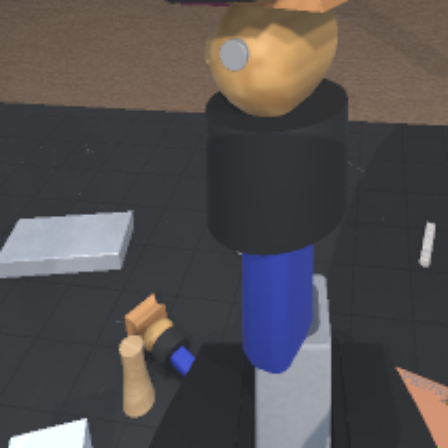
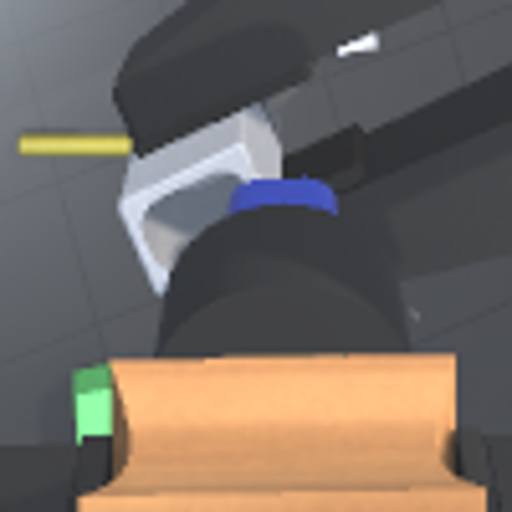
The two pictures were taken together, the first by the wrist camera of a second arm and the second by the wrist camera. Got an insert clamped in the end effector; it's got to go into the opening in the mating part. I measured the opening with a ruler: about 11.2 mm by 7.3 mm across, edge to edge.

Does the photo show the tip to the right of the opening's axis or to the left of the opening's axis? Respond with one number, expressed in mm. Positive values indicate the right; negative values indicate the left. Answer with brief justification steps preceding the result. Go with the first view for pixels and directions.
Tip at (279, 344), opening at (293, 306)
Gap along the axis ≈ 1.2 mm
Pushed straight in, it lands at (279, 354)
Its miss has a component of 13.9 px to the left
Scale that way ≈ 7.59 px/mm
Offset = 13.9 / 7.59 = 1.8 mm
=> -1.8

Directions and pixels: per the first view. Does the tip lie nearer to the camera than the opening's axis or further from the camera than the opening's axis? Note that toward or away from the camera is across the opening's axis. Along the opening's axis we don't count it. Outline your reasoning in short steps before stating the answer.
The first view: tip at (279, 344), opening at (293, 306)
The second view: tip at (282, 205), opening at (200, 221)
Let g be the gap along the axis, d the offset away from the first view's camera, and s the offset to the right in the first view
s ≈ -1.8 mm
In the first view it looks -4.0 mm out along the axis: 0.79 g + 0.61 d + 0.01 s = -4.0
In the second view it looks 7.8 mm across the axis (right is positive): -0.84 d - 0.55 s = 7.8
Solving: g = 1.2 mm, d = -8.1 mm
=> nearer

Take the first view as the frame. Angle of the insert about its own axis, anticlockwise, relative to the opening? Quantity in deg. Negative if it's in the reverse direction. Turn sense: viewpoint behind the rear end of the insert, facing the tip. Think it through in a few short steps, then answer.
Across its tip, its midline runs from (260, 337) to (298, 351)
Matched to the opening, that would run from (258, 344) to (299, 344)
So it's rolled about 25° clockwise
=> -25
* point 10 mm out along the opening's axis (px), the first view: (293, 237)
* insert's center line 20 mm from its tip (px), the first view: (278, 189)
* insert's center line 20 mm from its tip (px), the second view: (283, 316)
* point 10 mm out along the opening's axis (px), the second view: (193, 272)
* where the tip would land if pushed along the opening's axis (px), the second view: (282, 200)
